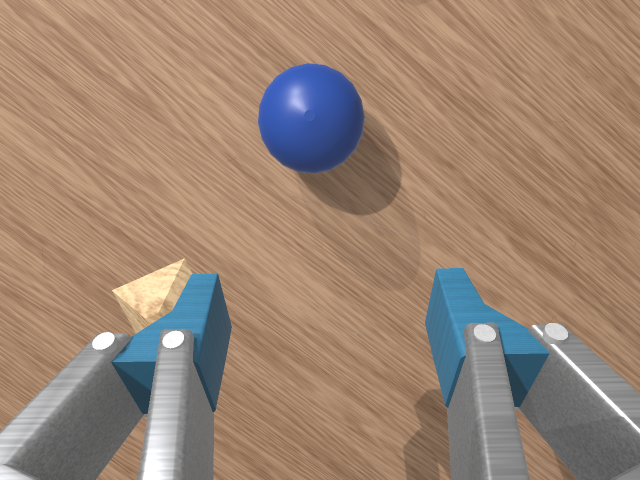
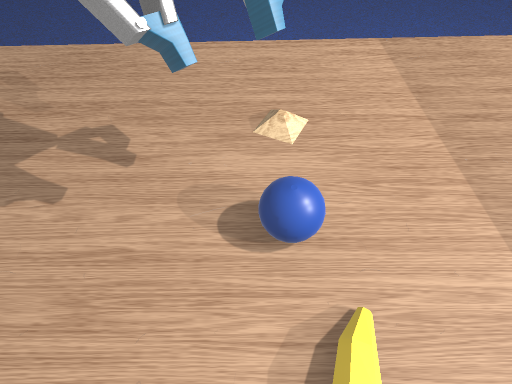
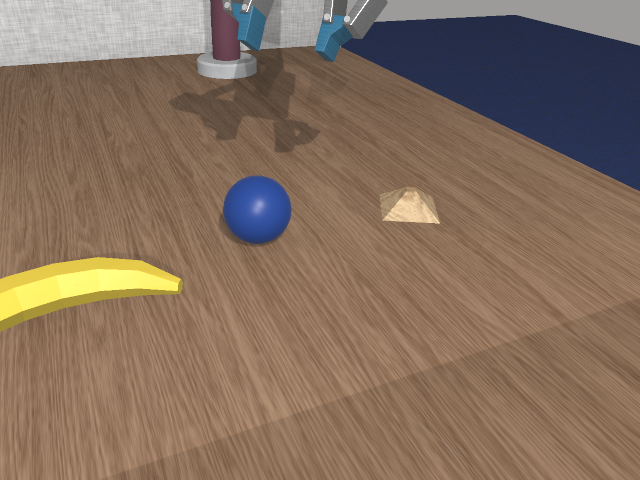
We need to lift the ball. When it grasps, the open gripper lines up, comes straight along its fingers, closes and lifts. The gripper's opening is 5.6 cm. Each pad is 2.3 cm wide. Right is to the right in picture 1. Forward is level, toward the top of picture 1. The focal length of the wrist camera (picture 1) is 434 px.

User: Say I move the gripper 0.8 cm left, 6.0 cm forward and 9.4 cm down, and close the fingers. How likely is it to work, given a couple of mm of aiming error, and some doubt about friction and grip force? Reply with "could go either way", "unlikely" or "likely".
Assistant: could go either way

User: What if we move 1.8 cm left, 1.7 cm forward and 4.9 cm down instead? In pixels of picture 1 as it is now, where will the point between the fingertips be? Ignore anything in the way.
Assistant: [279, 214]

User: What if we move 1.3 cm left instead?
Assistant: [281, 300]
